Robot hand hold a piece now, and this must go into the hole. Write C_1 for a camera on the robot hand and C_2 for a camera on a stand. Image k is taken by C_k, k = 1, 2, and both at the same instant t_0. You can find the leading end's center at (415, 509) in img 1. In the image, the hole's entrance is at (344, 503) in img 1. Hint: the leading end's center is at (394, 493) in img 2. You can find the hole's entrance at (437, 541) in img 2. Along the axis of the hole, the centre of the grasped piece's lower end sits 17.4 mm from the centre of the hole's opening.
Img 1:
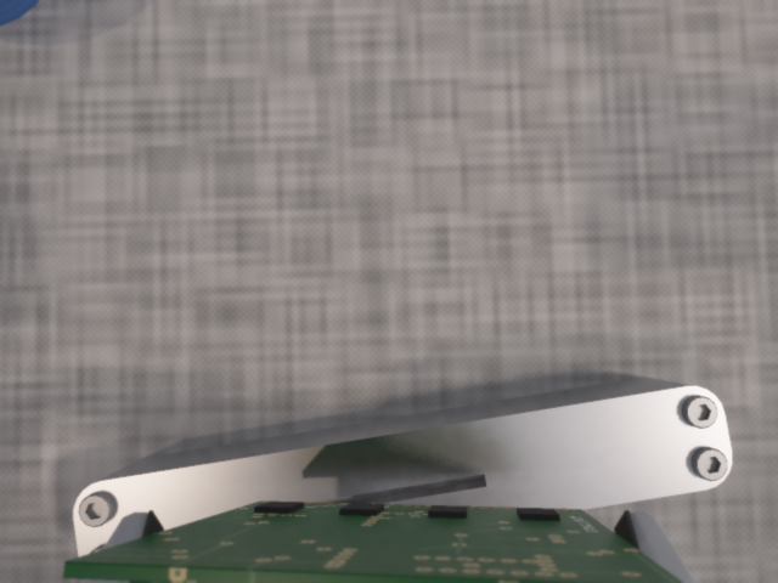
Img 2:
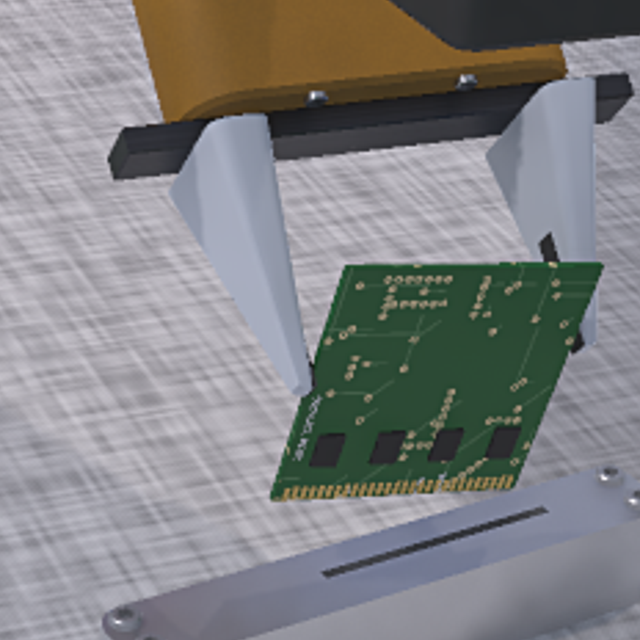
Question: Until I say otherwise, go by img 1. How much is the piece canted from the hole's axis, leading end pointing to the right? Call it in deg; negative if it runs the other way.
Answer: +8

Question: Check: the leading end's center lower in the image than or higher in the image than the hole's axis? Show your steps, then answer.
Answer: Leading end at (415, 509), hole at (344, 503)
Gap along the axis ≈ 17.4 mm
Pushed straight in, it lands at (412, 485)
Its miss has a component of 17.2 px toward the top of the picture
Scale that way ≈ 4.84 px/mm
Offset = 17.2 / 4.84 = 3.6 mm
Answer: higher

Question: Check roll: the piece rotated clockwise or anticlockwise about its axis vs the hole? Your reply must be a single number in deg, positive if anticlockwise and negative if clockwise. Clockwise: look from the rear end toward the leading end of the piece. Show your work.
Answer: Across its leading end, its midline runs from (265, 505) to (575, 513)
Matched to the hole, that would run from (265, 530) to (572, 486)
So it's rolled about 9° clockwise
Answer: -9

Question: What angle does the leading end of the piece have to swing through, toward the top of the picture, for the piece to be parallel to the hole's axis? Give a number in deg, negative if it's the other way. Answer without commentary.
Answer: +9
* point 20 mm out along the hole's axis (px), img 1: (337, 533)
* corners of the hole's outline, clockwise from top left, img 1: (202, 519), (484, 473), (486, 486), (204, 532)
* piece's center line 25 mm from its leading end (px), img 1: (399, 528)
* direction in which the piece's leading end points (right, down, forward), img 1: [0.13, 0.21, 0.97]
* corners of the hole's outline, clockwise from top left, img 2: (320, 571), (542, 506), (549, 511), (327, 578)
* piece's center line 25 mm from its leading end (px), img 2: (427, 402)
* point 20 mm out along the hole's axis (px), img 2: (447, 464)
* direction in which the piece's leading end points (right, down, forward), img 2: [-0.24, 0.74, 0.63]
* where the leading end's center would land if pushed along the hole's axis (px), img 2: (386, 560)

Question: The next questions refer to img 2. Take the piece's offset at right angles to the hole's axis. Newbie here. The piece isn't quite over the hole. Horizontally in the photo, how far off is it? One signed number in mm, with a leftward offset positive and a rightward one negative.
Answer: +10.7 mm
